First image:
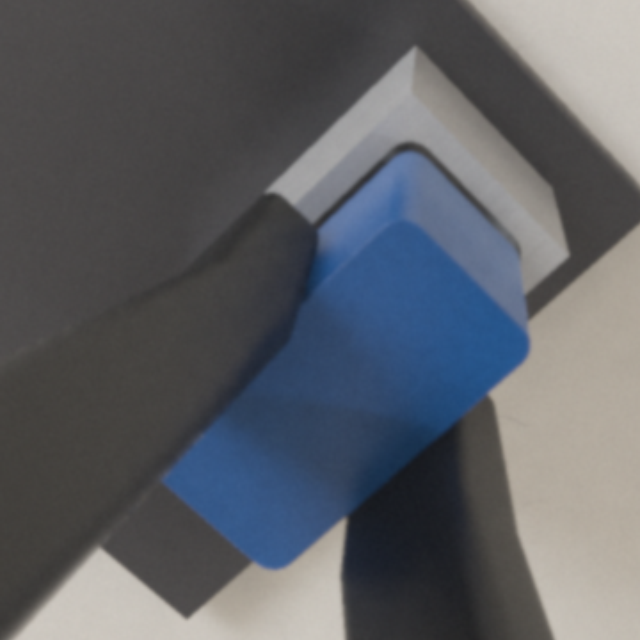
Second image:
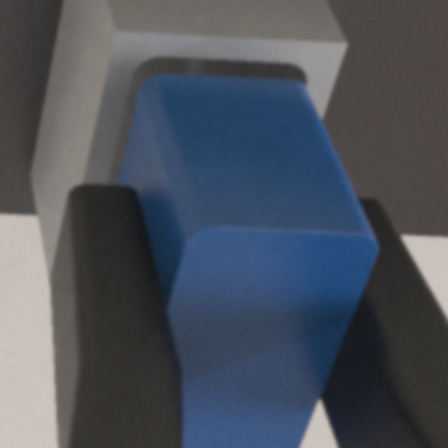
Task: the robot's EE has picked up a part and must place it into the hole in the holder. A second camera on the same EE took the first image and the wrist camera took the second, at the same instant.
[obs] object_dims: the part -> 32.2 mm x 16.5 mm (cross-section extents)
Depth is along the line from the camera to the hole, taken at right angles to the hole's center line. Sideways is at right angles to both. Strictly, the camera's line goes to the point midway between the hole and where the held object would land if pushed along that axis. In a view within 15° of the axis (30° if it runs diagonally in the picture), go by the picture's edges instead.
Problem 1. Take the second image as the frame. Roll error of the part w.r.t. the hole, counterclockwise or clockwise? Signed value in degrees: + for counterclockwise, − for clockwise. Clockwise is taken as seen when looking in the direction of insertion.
0.0
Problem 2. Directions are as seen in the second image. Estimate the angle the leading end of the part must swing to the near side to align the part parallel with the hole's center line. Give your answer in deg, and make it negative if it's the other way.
-0.2
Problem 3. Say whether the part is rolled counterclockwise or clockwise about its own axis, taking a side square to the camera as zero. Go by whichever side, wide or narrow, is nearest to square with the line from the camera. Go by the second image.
clockwise
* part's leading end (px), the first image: [352, 312]
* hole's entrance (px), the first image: [352, 303]
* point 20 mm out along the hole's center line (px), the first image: [339, 381]
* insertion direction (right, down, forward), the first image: [0.00, -0.39, 0.92]
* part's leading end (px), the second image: [192, 203]
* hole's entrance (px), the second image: [189, 189]
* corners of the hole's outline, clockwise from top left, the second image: [137, 54], [313, 64], [235, 306], [80, 298]
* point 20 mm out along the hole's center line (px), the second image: [230, 324]
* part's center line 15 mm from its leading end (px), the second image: [224, 304]
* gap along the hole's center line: 2.3 mm
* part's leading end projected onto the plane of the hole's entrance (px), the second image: [188, 189]
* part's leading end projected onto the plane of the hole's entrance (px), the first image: [353, 304]
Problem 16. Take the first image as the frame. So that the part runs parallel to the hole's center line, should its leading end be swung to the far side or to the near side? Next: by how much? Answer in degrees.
0.3° to the near side
